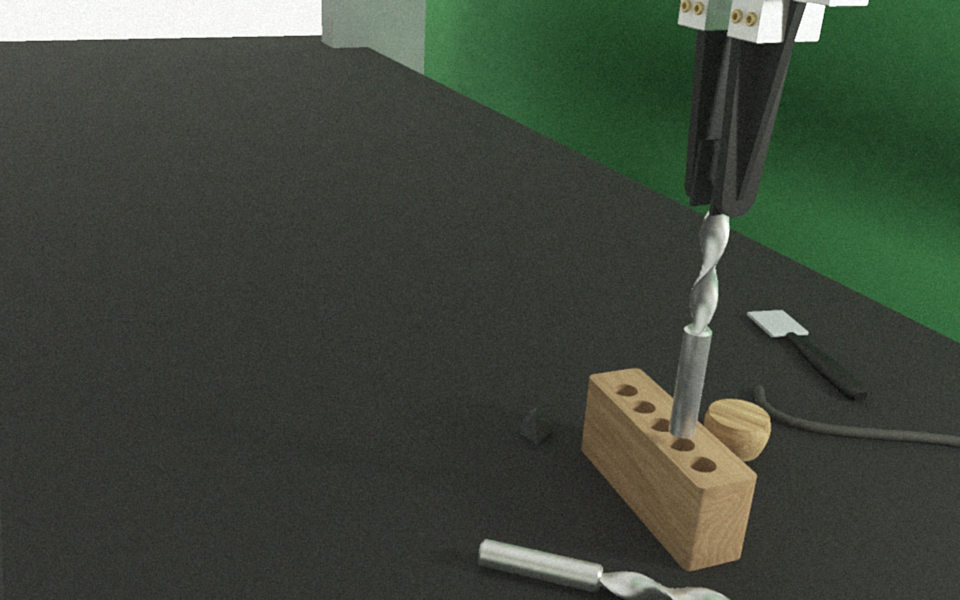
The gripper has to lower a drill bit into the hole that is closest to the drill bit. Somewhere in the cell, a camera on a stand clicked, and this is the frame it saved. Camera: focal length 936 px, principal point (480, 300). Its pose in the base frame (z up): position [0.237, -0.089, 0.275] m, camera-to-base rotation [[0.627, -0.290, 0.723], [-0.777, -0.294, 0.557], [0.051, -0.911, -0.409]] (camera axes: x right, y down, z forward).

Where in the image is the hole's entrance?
(681, 444)
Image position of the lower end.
(681, 433)
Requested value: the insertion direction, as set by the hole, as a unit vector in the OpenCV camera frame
[-0.05, 0.91, 0.41]
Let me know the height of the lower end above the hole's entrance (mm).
7
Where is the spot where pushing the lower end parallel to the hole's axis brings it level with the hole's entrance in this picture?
(679, 445)
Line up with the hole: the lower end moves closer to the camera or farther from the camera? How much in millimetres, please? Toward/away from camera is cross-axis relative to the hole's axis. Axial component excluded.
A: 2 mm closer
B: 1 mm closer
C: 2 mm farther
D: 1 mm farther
C
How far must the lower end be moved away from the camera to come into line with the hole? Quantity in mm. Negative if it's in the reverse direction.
2
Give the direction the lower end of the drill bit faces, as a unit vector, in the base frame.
[0.00, 0.00, -1.00]
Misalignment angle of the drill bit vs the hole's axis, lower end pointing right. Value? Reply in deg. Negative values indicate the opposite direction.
0
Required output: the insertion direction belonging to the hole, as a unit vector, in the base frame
[0.00, 0.00, -1.00]
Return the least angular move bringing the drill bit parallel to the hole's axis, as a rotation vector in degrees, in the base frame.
[0, 0, 0]
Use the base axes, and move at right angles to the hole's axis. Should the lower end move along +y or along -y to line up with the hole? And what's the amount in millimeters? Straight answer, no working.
0 mm
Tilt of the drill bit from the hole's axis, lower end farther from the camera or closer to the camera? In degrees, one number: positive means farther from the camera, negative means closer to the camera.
0
